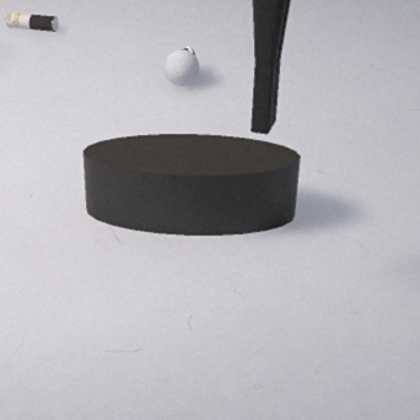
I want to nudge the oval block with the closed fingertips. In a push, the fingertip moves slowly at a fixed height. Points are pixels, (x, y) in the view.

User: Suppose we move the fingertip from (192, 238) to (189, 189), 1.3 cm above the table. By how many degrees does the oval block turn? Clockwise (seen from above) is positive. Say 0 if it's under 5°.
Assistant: 0
